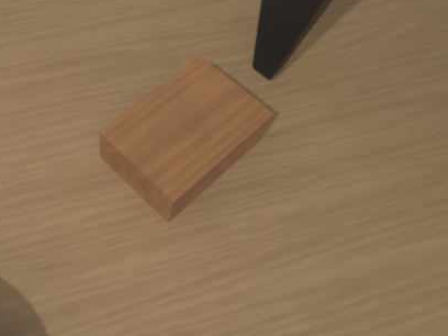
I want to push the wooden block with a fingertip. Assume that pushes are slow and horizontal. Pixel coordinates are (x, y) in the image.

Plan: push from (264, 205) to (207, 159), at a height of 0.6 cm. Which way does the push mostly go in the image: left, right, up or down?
left

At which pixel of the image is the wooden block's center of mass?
(184, 136)

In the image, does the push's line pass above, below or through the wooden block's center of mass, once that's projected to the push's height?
Through it

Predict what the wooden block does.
It slides along with almost no turn.
